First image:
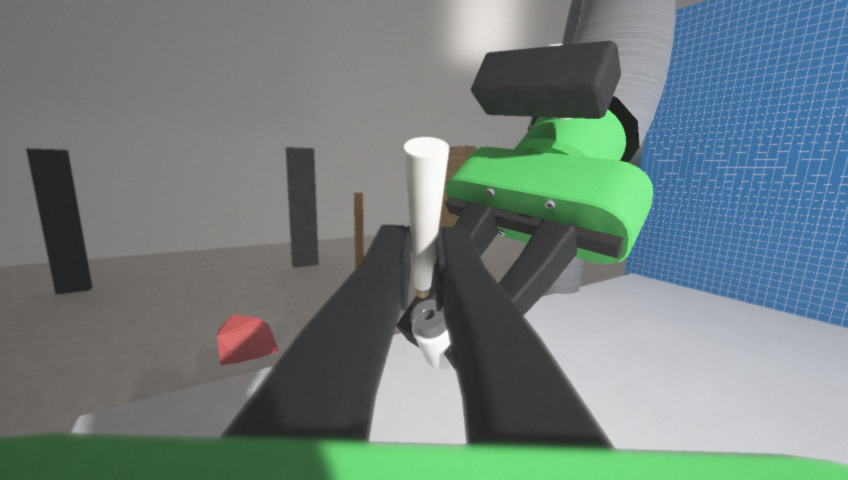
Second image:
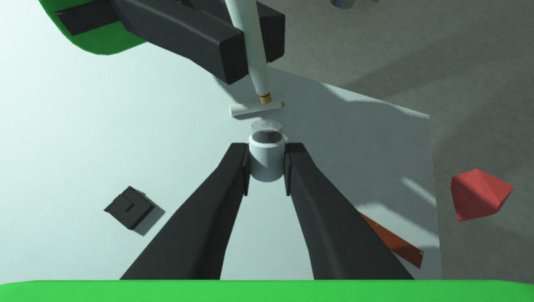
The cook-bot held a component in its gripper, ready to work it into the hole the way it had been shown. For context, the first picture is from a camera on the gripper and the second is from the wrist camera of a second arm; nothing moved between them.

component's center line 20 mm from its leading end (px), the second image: (255, 57)
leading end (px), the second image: (266, 101)
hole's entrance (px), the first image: (428, 314)
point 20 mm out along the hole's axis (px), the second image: (267, 83)

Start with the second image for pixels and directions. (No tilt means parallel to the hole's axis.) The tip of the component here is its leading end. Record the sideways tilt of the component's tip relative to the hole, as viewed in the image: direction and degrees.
Right, 13°
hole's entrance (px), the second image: (267, 125)
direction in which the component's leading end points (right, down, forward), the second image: [0.23, 0.73, 0.65]

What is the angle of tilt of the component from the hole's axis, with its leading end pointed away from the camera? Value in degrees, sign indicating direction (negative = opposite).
10

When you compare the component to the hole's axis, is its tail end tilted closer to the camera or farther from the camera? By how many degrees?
10° closer
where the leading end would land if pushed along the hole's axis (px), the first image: (430, 312)
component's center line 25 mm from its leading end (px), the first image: (423, 246)
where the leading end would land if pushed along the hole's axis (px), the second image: (266, 126)
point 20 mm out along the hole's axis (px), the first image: (414, 282)

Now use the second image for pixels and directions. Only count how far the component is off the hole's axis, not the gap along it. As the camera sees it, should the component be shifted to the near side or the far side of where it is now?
the far side
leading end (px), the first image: (422, 293)
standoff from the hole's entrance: 12.4 mm

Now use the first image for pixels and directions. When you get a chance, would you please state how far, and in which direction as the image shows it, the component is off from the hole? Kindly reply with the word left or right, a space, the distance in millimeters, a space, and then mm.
right 1.1 mm
